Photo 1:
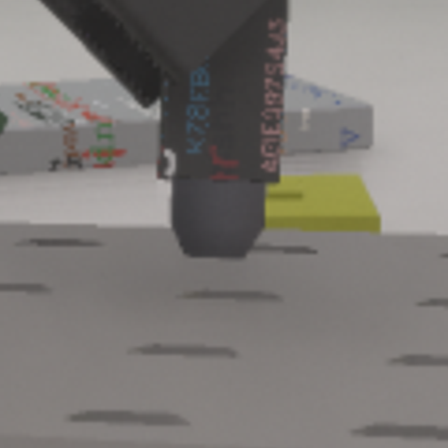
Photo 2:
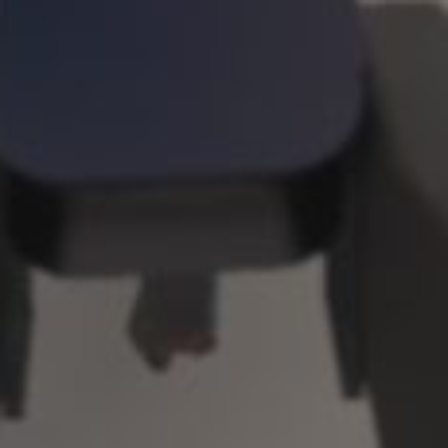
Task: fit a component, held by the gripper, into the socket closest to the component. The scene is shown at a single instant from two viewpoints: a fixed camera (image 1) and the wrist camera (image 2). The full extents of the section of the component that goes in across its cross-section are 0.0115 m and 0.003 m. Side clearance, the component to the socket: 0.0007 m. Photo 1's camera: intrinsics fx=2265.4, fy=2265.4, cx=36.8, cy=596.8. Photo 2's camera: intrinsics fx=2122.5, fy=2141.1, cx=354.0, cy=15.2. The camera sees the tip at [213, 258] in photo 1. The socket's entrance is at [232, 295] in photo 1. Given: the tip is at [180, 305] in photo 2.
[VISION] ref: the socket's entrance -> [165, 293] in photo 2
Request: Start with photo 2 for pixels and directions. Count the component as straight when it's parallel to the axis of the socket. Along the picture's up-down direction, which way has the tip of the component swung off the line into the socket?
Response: Downward

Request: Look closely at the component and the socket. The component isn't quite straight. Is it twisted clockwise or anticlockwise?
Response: anticlockwise

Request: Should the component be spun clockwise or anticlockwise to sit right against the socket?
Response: clockwise

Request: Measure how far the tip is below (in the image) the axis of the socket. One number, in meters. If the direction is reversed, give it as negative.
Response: +0.0023

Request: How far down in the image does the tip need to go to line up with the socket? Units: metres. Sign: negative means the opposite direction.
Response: -0.0023

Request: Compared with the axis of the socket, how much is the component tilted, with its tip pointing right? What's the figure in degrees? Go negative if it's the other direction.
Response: +14
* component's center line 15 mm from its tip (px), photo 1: [220, 132]
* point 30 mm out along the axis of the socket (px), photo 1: [232, 44]
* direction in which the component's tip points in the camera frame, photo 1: [-0.04, 0.99, 0.11]
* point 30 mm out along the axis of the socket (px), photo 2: [261, 175]
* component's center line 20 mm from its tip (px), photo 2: [176, 206]
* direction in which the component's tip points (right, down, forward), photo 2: [-0.06, 0.47, 0.88]
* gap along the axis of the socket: 0.0047 m
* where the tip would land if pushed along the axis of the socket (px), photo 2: [167, 320]
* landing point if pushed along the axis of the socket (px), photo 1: [213, 296]
